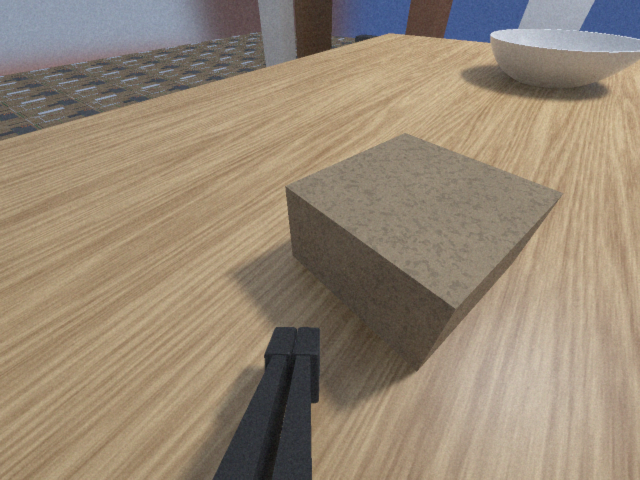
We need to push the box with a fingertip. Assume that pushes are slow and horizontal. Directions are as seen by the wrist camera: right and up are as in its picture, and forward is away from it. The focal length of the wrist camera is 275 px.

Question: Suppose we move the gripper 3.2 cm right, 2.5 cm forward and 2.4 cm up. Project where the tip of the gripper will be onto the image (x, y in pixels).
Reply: (368, 276)

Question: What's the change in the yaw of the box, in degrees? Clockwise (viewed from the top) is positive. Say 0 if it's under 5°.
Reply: 0

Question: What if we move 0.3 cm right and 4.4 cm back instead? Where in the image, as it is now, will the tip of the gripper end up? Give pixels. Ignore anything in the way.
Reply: (292, 426)

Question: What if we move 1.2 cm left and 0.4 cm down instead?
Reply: (266, 358)
